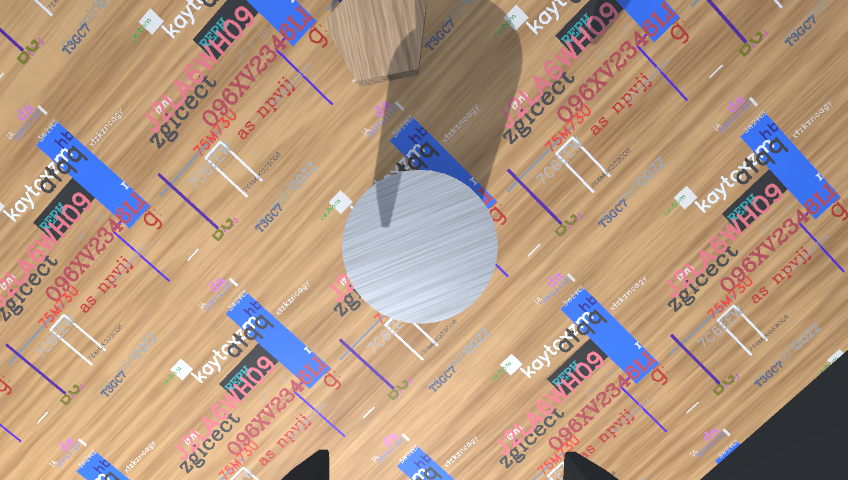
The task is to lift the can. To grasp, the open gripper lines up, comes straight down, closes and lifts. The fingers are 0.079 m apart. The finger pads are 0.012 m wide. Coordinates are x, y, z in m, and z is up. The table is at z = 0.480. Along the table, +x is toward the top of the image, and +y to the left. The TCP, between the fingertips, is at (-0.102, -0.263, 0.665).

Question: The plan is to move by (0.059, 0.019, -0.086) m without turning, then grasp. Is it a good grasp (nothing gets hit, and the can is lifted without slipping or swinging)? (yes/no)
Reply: no
